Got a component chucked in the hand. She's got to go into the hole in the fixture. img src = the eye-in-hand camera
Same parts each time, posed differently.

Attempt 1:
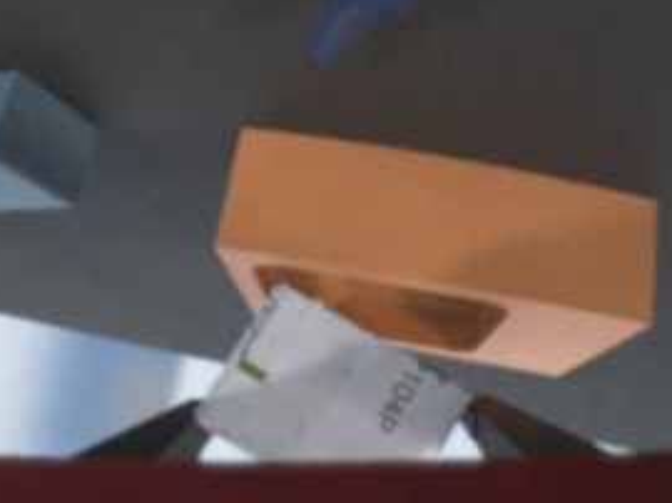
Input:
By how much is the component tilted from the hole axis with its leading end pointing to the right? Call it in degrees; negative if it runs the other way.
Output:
21

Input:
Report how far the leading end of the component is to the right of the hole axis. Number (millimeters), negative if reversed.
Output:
1.7

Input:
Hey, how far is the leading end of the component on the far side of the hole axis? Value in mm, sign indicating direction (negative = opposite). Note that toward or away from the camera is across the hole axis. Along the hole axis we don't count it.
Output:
4.0
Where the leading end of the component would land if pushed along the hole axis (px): (384, 320)
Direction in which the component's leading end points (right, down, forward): [0.54, -0.84, 0.08]
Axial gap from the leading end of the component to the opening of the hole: 7.9 mm

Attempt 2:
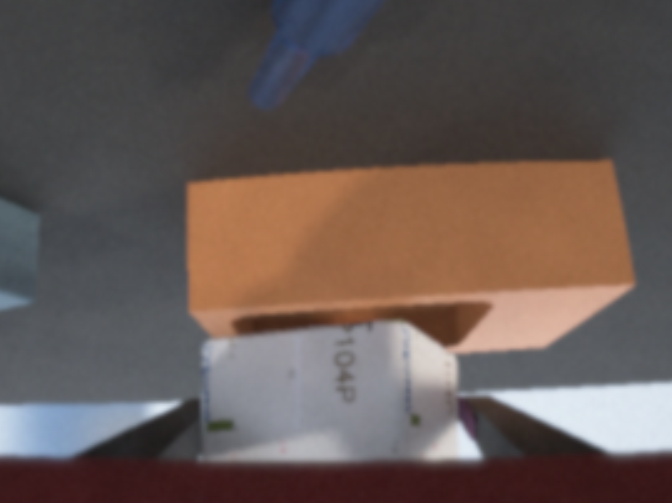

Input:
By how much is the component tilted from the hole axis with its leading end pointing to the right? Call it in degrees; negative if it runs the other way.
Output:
3

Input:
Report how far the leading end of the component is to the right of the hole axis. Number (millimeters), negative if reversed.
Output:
-4.8
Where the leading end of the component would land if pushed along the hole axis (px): (336, 341)
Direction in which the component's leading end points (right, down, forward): [0.01, -0.98, 0.19]
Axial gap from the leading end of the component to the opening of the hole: 1.5 mm

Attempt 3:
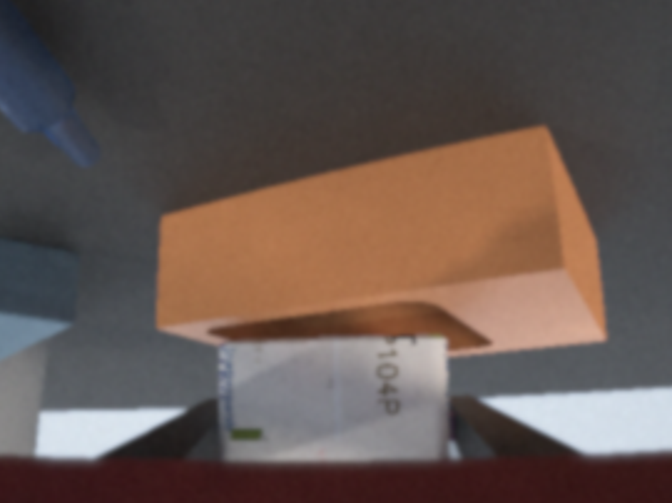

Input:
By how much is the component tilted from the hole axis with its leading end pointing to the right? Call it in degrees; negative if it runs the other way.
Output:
0

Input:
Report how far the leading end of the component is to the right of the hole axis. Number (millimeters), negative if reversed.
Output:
-4.0
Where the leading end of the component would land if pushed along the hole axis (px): (338, 341)
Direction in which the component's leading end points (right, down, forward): [-0.01, -0.99, 0.13]
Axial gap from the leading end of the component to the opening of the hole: 2.1 mm

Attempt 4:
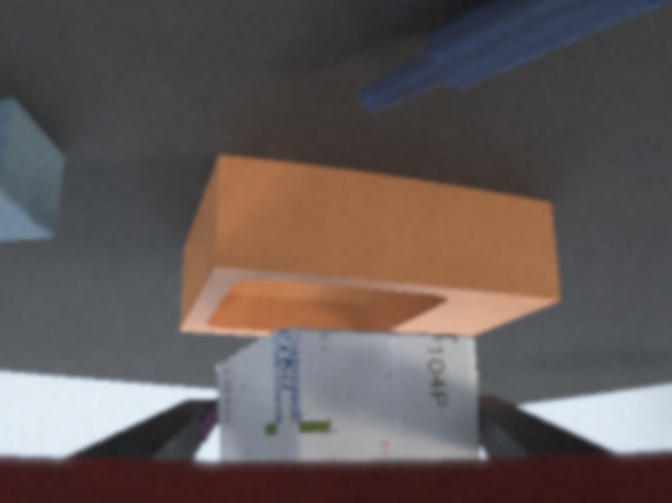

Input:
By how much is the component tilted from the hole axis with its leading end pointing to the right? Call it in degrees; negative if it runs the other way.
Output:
-3

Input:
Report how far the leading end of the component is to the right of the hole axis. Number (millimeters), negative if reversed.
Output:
4.3
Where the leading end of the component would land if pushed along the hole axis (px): (337, 296)
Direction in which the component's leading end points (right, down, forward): [-0.03, -0.99, 0.17]
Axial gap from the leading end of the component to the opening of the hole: 11.3 mm

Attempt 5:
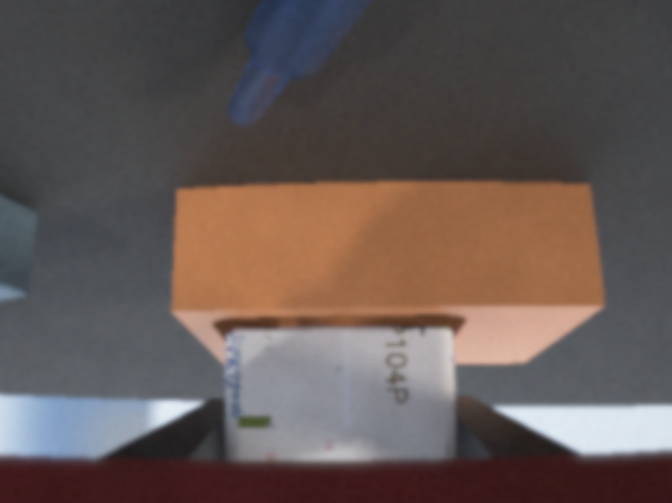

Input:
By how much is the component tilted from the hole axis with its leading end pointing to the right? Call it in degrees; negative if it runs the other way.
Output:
0

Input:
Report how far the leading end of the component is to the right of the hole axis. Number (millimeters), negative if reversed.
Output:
0.0
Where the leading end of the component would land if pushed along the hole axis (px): (339, 342)
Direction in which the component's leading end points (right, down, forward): [0.01, -0.98, 0.19]
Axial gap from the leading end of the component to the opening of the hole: 1.3 mm

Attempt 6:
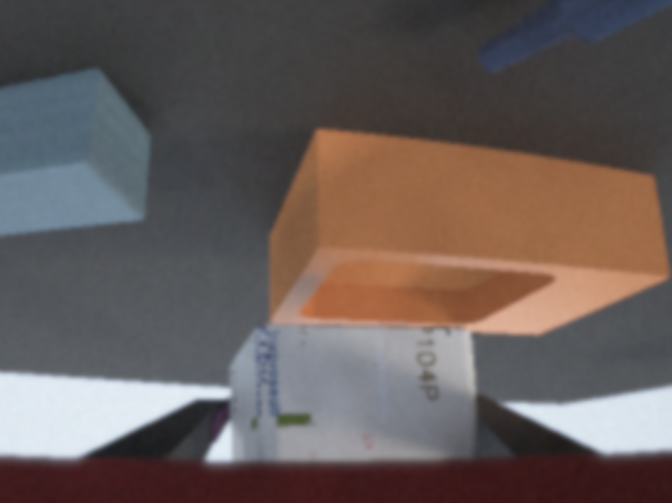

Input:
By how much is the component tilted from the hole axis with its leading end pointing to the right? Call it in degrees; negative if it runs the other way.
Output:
-2

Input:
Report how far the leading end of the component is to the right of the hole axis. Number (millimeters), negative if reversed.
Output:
-17.1

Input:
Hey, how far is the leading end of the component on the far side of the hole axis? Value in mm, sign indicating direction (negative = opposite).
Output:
-6.2
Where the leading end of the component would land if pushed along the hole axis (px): (339, 293)
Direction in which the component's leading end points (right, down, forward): [-0.03, -0.98, 0.20]
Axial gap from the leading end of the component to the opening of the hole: 11.8 mm

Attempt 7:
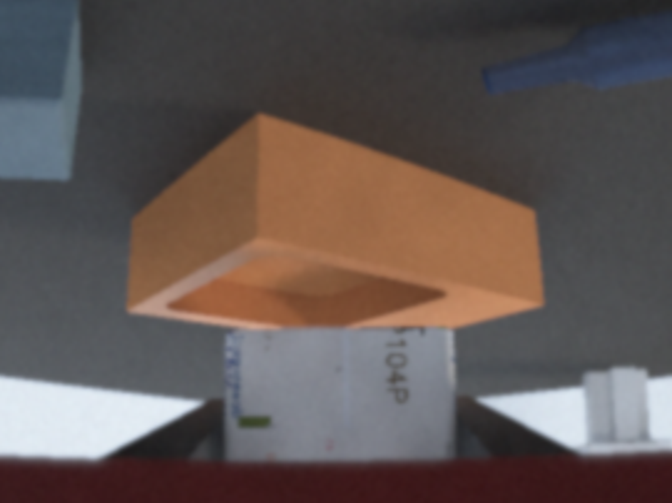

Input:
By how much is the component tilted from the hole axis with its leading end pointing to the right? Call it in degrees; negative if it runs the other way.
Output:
0

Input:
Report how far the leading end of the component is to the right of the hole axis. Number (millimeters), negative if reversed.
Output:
7.8

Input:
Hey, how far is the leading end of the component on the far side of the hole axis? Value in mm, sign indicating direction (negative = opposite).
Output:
-2.4
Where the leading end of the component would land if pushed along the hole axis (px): (338, 297)
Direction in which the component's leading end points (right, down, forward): [0.01, -0.98, 0.19]
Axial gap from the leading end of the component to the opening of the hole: 10.9 mm

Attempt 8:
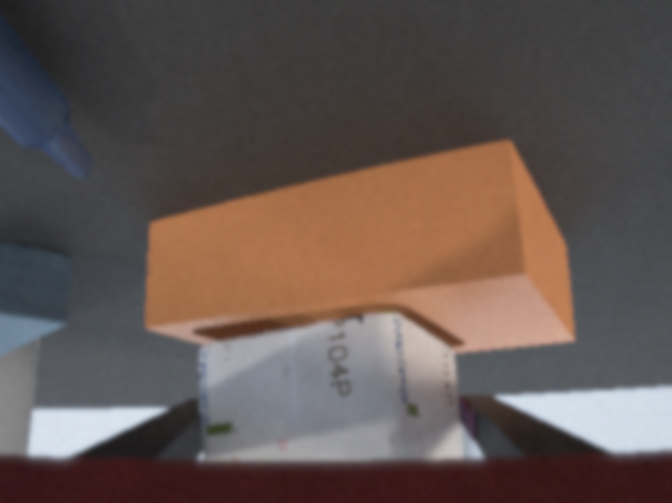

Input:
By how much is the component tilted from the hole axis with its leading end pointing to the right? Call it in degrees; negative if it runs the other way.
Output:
-3

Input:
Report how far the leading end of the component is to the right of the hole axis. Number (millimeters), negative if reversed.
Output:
-0.6
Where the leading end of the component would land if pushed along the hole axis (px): (333, 334)
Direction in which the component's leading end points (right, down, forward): [-0.05, -0.97, 0.22]
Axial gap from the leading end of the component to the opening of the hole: 2.7 mm
